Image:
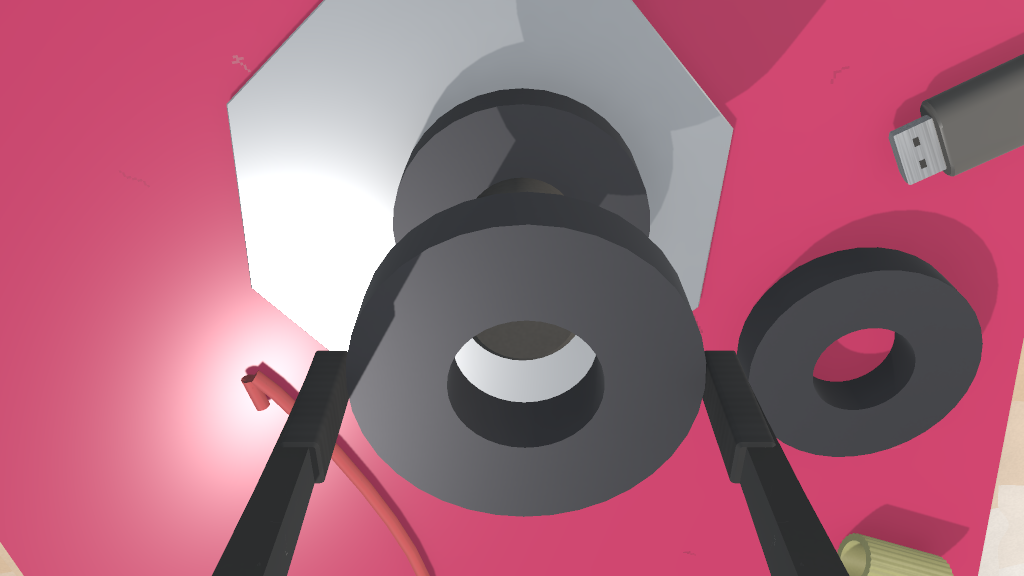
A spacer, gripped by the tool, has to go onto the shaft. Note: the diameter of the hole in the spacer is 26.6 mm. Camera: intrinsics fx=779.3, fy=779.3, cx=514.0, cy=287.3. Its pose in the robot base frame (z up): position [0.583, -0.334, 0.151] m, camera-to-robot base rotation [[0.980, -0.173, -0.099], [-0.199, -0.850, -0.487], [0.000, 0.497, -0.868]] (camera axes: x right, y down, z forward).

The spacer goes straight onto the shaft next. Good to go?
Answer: Yes. It's lined up and straight, so guide it straight on.

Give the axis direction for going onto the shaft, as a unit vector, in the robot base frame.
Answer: [0.00, 0.00, -1.00]

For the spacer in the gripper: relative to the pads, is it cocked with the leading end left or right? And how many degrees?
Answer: 0.0°

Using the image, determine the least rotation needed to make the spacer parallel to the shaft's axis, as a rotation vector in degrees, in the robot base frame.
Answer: [0, 0, 0]

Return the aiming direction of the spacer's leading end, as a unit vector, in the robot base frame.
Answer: [0.00, 0.00, -1.00]
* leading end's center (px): [524, 344]
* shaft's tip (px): [523, 314]
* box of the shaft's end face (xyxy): [469, 266, 576, 358]
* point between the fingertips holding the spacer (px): [525, 367]
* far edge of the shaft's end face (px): [523, 358]
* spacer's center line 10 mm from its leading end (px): [525, 377]
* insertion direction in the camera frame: [0.00, -0.50, 0.87]
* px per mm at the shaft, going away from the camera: 4.4
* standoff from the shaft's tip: 10.0 mm
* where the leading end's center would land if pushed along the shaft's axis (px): [524, 315]
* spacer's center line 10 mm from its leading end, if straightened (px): [525, 377]
